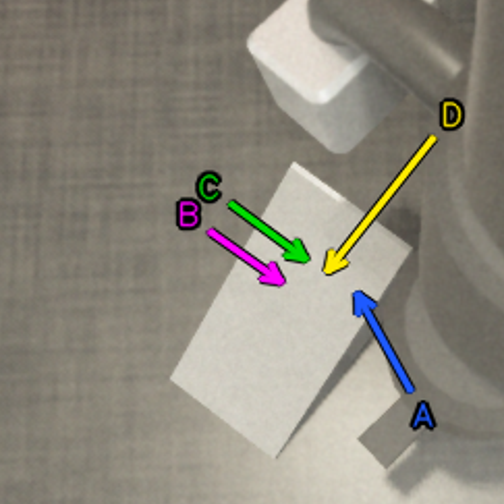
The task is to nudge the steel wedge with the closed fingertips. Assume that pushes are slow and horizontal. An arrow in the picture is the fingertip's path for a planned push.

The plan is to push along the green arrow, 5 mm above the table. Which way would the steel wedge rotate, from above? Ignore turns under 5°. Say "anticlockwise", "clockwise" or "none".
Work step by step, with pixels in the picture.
The push goes from (231, 204) to (304, 258).
In the picture, it goes mostly right.
The center of mass is at (308, 296). Projected to the push's height, it's at (311, 303).
The push's line passes above the center of mass.
Pushing right, above the center of mass, turns it clockwise.
Answer: clockwise
